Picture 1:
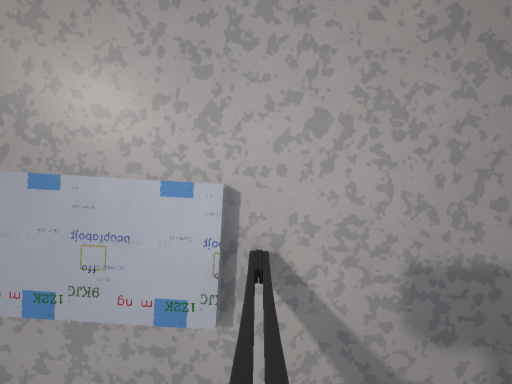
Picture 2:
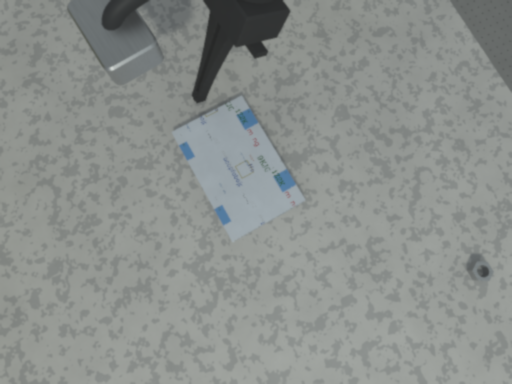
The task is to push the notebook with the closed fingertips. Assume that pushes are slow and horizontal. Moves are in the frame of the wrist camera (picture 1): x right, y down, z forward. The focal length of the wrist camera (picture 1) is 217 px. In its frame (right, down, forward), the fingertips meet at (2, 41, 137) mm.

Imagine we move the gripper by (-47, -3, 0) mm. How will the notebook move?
It slides along with almost no turn.
